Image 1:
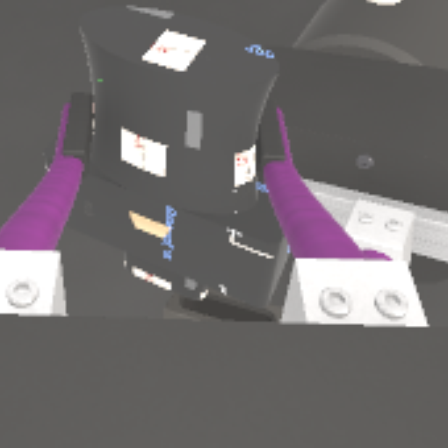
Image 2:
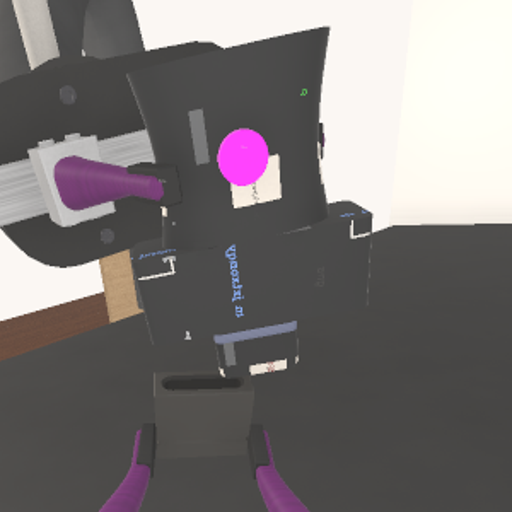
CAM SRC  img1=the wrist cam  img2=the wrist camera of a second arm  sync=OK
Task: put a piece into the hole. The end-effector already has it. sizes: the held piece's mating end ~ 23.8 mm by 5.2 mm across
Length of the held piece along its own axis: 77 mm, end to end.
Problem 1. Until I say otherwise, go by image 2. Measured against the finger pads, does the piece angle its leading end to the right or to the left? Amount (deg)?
0°
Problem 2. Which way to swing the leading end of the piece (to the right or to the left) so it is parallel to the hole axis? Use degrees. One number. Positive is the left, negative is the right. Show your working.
Leading end at (259, 369)
50 mm back along its center line: (240, 192)
If it were straight, that would be at (284, 194)
The difference has a component of 43.0 px to the left
At about 4.28 px/mm, that's 43.0 / 4.28 = 10.0 mm
Its tail end leans asin(10.0 / 50) = 12° that way, so its leading end points to the right
Final answer: +12
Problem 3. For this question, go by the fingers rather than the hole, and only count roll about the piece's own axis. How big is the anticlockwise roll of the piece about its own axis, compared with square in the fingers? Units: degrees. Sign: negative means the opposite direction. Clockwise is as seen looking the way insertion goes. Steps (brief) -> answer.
Across its leading end, its midline runs from (223, 375) to (295, 362)
Square in the fingers, that would run from (228, 383) to (288, 355)
So it's rolled about 25° clockwise
Final answer: -25
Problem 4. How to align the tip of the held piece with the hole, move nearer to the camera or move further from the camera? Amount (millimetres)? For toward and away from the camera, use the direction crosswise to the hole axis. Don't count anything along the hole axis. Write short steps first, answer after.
Image 2: leading end at (259, 369), hole at (202, 381)
Image 1: leading end at (164, 279), hole at (226, 309)
Let g be the gap along the axis, d the offset away from image 2's camera, and s the offset to the right in image 2
s ≈ 16.9 mm
In image 2 it looks 4.5 mm out along the axis: 0.78 g + 0.62 d - 0.05 s = 4.5
In image 1 it looks 8.1 mm out along the axis: 0.69 g - 0.6 d + 0.41 s = 8.1
Solving: g = 4.4 mm, d = 3.1 mm
Final answer: 3.1 mm nearer
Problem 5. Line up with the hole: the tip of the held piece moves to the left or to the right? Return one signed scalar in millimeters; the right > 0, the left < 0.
-16.9
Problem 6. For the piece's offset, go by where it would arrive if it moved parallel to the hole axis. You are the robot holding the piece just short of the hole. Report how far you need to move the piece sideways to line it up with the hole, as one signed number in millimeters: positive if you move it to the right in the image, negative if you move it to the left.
-16.9 mm
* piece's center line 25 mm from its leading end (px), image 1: (167, 216)
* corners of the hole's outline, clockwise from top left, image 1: (187, 289), (274, 314), (267, 330), (179, 304)
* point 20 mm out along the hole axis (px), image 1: (221, 249)
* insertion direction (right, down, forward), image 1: [0.12, 0.88, 0.46]
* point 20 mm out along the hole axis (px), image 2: (205, 325)
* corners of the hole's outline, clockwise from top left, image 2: (164, 377), (239, 375), (242, 386), (165, 388)
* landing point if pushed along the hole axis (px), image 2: (257, 380)
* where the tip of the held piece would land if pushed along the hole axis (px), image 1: (166, 291)
